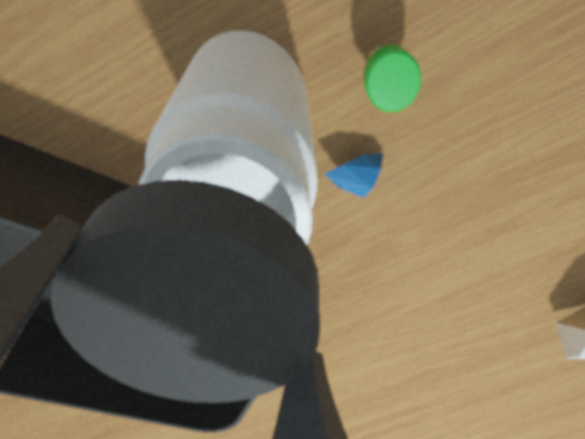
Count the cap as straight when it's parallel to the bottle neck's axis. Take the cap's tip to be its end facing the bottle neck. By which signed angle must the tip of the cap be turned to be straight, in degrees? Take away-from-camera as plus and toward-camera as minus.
+4.0°
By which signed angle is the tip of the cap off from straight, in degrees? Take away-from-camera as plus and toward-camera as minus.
-4.0°
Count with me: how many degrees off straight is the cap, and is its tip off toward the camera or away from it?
4.0 degrees, toward the camera.
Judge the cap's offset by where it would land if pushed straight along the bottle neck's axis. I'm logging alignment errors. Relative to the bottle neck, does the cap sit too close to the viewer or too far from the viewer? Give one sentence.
It sits too close to the viewer.
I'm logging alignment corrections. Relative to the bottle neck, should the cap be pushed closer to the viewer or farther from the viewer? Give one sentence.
It should be pushed farther from the viewer.
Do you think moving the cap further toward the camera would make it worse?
Yes
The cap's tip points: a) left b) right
b
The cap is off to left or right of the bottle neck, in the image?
Left
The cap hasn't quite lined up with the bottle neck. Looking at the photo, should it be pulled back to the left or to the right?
It should be pulled back to the right.
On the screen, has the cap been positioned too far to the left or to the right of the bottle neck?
It has been positioned too far to the left.
